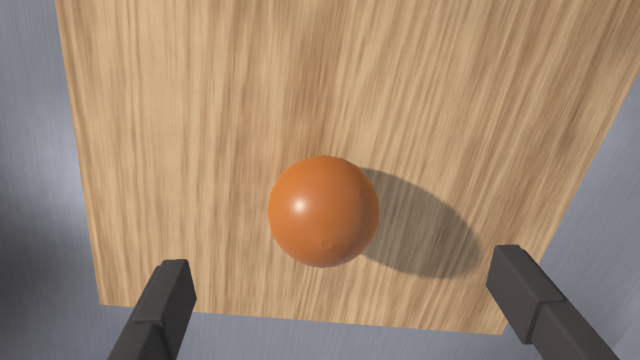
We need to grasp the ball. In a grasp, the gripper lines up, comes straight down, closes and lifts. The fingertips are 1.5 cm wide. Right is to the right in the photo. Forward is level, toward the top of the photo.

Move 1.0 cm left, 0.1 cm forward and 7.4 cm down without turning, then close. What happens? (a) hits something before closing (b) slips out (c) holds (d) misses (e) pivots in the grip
b
